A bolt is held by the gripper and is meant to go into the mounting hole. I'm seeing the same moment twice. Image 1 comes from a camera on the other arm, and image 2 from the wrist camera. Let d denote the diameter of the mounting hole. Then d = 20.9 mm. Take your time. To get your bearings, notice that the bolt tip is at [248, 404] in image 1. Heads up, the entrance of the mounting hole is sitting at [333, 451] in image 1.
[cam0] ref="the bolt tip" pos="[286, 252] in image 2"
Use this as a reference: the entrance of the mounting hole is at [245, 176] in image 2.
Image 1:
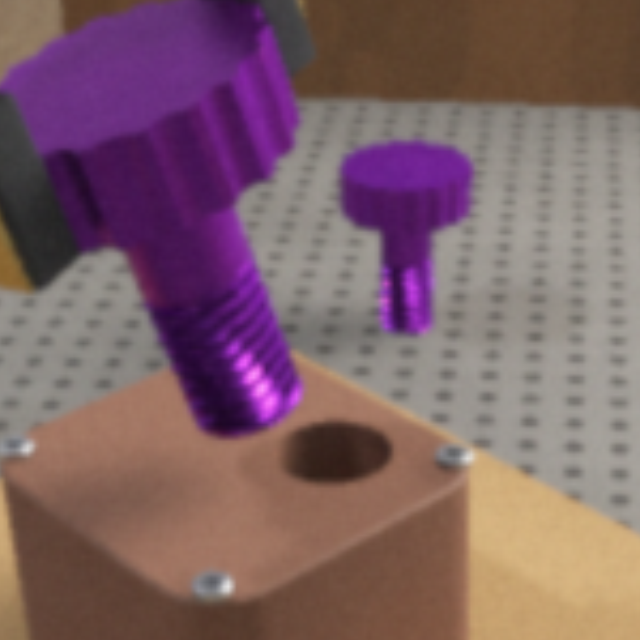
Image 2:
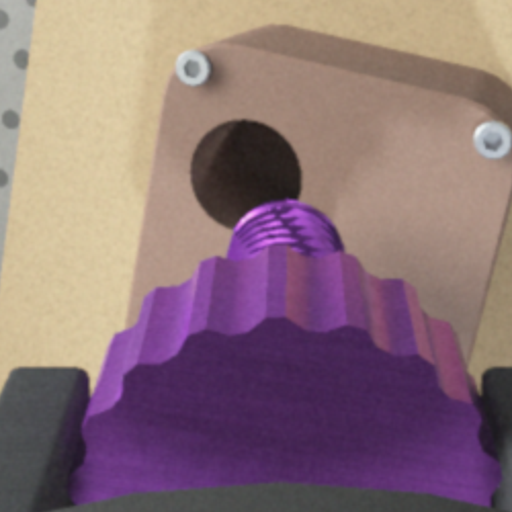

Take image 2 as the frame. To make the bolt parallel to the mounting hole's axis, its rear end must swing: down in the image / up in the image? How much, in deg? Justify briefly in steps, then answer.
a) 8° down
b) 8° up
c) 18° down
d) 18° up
Leading end at [286, 252]
50 mm back along its center line: [285, 427]
If it were straight, that would be at [188, 371]
The difference has a component of 52.7 px down in the image
At about 7.52 px/mm, that's 52.7 / 7.52 = 7.0 mm
Its rear end leans asin(7.0 / 50) = 8° that way, so its leading end points up in the image
Final answer: b
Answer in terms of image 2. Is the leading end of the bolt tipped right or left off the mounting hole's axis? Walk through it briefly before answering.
Leading end at [286, 252]
50 mm back along its center line: [285, 427]
If it were straight, that would be at [188, 371]
The difference has a component of 92.0 px right
At about 7.84 px/mm, that's 92.0 / 7.84 = 11.7 mm
Its rear end leans asin(11.7 / 50) = 14° that way, so its leading end points left
Final answer: left
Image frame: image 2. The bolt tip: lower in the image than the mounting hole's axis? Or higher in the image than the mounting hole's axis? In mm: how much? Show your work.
Leading end at [286, 252], mounting hole at [245, 176]
Gap along the axis ≈ 11.3 mm
Pushed straight in, it lands at [301, 233]
Its miss has a component of 53.1 px down in the image
Scale that way ≈ 5.43 px/mm
Offset = 53.1 / 5.43 = 9.8 mm
Final answer: lower, 9.8 mm
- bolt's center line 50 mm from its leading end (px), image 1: [149, 156]
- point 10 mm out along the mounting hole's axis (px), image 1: [331, 402]
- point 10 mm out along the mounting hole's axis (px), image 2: [229, 190]
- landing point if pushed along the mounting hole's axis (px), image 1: [252, 461]
